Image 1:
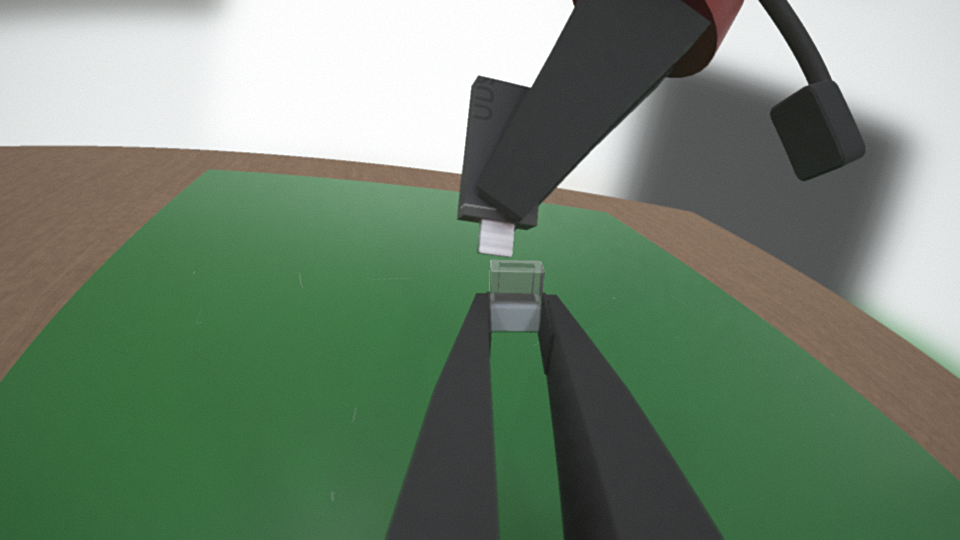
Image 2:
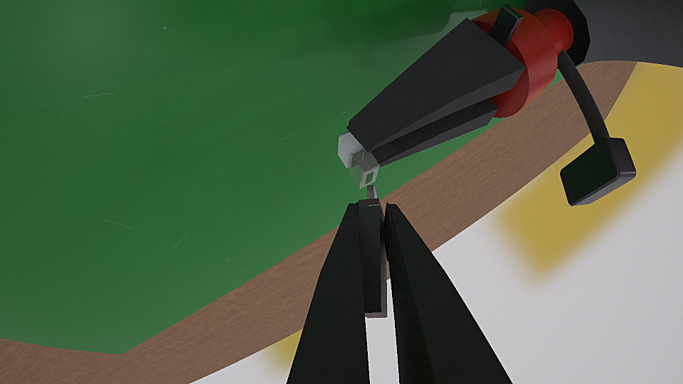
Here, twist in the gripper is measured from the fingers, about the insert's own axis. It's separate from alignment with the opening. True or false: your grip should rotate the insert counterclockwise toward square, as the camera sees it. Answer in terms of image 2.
False
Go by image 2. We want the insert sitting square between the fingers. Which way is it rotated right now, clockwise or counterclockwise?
Right now it's rotated counterclockwise, by 14°.
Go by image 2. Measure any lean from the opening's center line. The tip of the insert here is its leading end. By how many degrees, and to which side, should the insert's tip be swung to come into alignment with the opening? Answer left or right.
27 degrees, left
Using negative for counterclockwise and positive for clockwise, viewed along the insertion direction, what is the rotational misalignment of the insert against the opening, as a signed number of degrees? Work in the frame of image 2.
-14°
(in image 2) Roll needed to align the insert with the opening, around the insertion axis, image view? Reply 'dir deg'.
cw 14
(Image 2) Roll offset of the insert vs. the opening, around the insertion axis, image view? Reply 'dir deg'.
ccw 14
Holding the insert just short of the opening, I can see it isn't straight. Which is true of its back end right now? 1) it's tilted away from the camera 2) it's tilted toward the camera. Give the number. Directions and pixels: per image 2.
2
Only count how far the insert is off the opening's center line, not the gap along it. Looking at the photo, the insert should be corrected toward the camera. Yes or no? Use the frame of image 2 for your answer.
Yes
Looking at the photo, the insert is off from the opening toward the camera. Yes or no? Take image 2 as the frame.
No
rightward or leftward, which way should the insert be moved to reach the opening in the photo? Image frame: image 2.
rightward
